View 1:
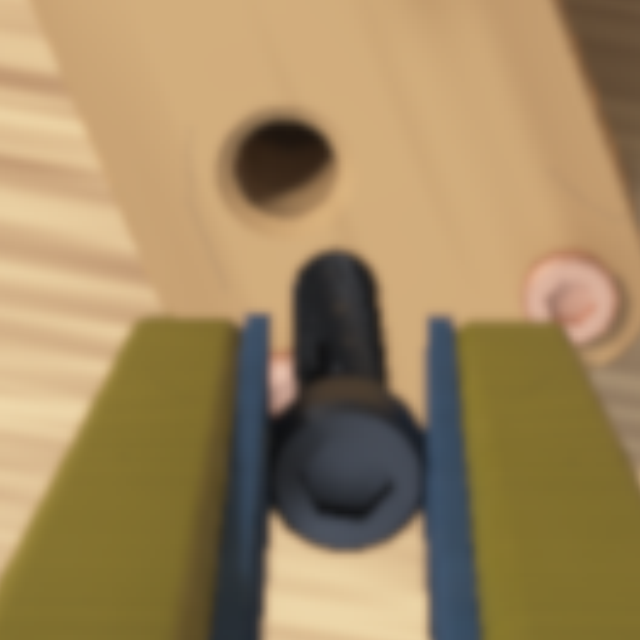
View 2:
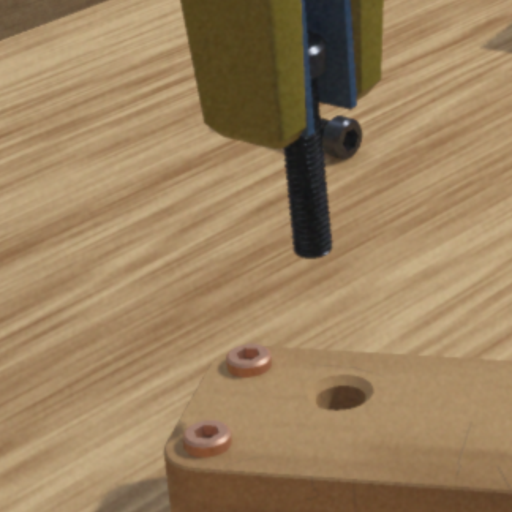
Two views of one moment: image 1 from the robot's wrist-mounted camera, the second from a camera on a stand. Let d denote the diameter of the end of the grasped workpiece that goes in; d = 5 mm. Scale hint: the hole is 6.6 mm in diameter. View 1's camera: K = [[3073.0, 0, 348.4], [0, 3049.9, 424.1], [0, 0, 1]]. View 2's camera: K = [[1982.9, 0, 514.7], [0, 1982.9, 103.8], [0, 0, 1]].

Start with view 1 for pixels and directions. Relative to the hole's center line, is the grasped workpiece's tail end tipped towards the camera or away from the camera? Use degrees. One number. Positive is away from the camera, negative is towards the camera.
0.0

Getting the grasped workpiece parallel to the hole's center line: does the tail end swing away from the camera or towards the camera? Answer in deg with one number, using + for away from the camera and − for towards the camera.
0.0
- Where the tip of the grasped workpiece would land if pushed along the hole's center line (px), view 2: (325, 404)
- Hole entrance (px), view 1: (285, 173)

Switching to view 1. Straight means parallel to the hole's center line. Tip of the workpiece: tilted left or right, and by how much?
Left by 1.5°
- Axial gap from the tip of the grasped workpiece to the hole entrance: 2.24 cm
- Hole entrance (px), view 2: (340, 392)
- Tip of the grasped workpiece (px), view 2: (313, 250)
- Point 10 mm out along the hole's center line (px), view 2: (335, 325)
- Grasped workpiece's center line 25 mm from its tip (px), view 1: (345, 456)
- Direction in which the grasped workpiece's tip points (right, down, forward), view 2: [0.04, 0.90, 0.43]
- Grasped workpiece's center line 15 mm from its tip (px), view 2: (302, 141)
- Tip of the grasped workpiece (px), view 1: (335, 289)
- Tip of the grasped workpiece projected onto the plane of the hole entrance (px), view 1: (338, 175)

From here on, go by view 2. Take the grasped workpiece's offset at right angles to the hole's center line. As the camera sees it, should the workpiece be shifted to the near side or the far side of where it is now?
the far side

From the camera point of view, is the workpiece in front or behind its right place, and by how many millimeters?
In front, 2.5 mm

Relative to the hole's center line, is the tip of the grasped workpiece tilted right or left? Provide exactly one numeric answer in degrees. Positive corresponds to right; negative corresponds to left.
1.0
